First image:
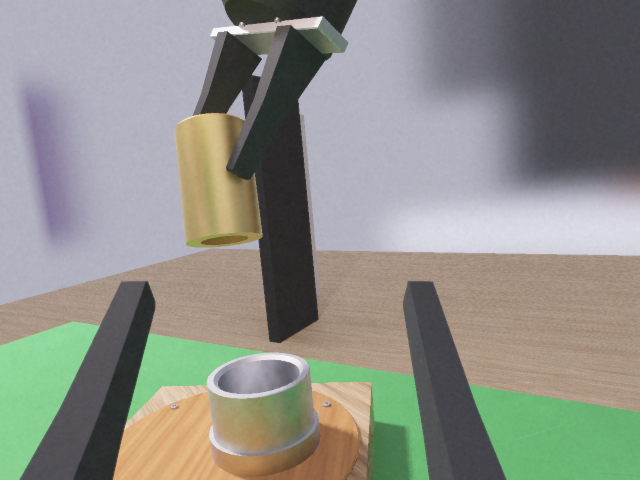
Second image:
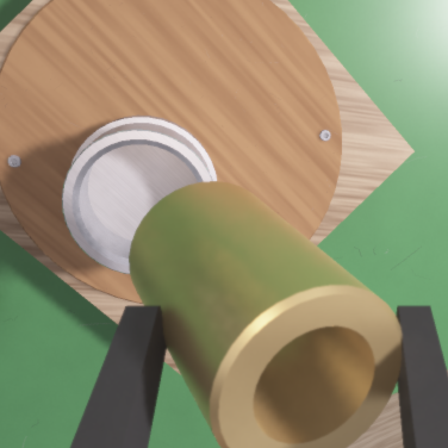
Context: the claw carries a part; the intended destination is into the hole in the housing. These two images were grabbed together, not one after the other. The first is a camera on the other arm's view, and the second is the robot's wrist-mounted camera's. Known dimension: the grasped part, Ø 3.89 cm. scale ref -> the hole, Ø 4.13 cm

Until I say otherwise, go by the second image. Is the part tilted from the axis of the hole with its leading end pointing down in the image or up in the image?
Up

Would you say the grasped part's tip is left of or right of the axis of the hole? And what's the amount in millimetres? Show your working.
Leading end at (207, 254), hole at (141, 204)
Gap along the axis ≈ 66.6 mm
Pushed straight in, it lands at (197, 202)
Its miss has a component of 55.5 px right
Scale that way ≈ 2.95 px/mm
Offset = 55.5 / 2.95 = 18.8 mm
Final answer: Right, 18.8 mm
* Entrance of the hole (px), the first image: (258, 372)
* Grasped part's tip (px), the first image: (224, 240)
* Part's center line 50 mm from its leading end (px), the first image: (214, 148)
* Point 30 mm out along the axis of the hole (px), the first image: (252, 315)
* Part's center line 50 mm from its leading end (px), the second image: (290, 354)
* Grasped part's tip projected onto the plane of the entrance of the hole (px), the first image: (239, 362)
